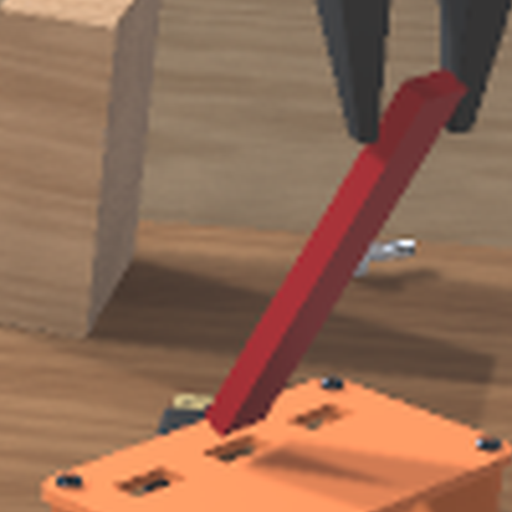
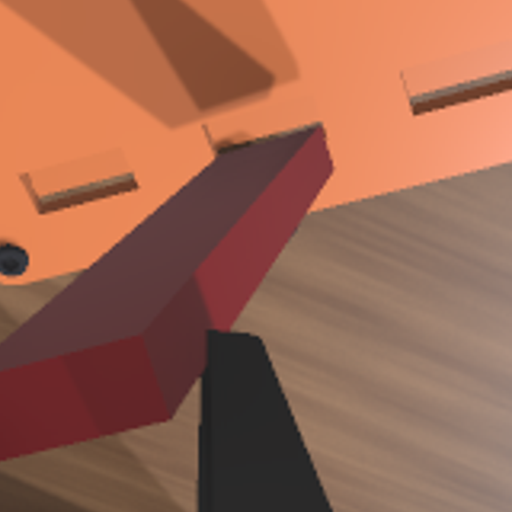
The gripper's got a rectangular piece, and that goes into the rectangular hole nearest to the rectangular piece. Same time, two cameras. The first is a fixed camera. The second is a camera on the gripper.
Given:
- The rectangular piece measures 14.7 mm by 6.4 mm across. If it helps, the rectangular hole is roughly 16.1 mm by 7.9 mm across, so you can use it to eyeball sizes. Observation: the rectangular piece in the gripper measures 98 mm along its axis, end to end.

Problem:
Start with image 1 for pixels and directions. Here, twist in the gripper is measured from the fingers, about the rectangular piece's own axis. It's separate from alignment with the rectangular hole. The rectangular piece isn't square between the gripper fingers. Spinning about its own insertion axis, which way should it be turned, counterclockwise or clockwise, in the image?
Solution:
clockwise
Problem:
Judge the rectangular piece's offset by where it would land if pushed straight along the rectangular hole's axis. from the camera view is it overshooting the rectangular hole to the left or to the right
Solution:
to the left
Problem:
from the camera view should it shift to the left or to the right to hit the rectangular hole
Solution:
to the right
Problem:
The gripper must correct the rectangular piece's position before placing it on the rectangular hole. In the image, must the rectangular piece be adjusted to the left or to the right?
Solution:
To the right
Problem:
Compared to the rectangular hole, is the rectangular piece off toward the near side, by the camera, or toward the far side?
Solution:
Toward the near side, 0.8 mm.
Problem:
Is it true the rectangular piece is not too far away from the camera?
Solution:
Yes
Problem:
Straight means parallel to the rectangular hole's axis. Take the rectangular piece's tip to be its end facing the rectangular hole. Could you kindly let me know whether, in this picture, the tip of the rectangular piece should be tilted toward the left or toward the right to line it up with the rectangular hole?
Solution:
The tip should be tilted toward the right.
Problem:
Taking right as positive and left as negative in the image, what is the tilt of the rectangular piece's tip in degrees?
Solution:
-22°
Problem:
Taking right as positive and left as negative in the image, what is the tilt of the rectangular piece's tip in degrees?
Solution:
-22°
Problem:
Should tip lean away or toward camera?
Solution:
toward
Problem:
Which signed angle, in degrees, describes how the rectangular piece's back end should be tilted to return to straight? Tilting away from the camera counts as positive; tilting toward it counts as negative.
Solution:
+18°
